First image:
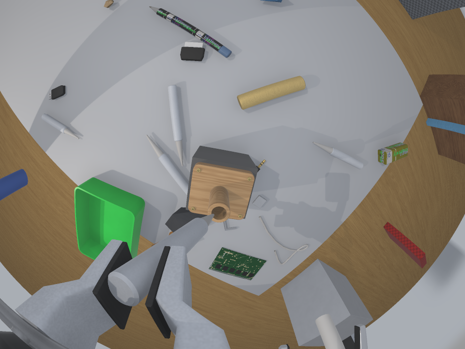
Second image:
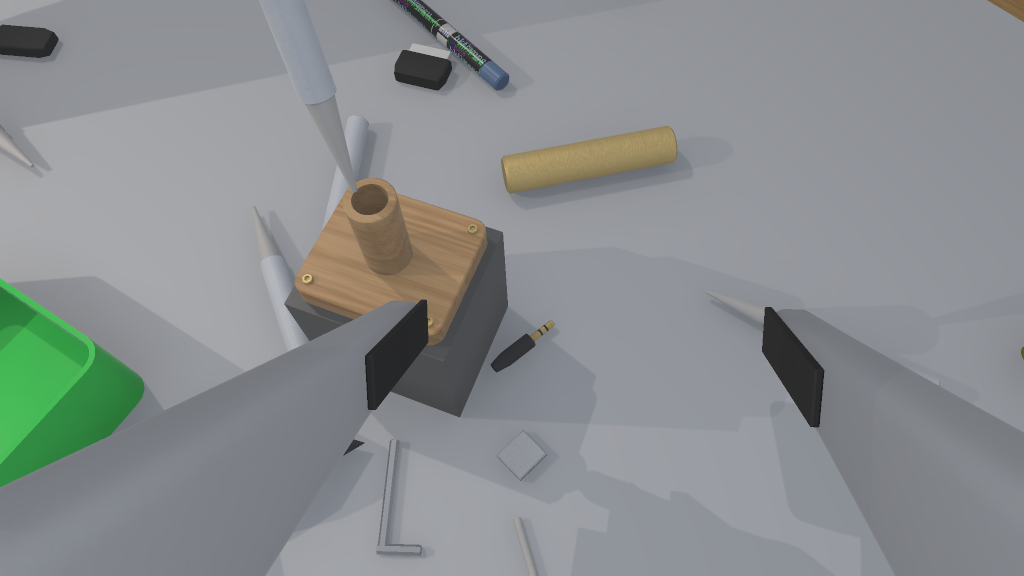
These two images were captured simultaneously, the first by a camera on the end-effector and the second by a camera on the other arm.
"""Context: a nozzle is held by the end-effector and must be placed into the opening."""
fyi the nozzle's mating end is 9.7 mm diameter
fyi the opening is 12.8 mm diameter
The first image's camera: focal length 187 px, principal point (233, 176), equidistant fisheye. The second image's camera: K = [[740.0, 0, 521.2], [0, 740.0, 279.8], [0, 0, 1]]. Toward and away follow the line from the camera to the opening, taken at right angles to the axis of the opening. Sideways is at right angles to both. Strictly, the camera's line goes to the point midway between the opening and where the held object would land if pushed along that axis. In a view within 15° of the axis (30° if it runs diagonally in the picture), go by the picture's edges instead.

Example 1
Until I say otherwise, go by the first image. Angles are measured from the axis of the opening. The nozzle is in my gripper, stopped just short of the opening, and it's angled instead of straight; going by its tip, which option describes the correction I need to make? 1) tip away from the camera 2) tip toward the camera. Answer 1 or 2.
2
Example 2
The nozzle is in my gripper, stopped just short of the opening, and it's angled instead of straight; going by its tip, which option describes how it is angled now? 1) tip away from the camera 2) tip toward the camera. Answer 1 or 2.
1
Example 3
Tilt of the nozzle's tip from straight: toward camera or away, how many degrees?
Away, 18°
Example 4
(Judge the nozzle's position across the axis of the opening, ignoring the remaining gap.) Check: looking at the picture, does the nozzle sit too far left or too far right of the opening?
Too far left
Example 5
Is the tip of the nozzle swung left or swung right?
It's swung right.
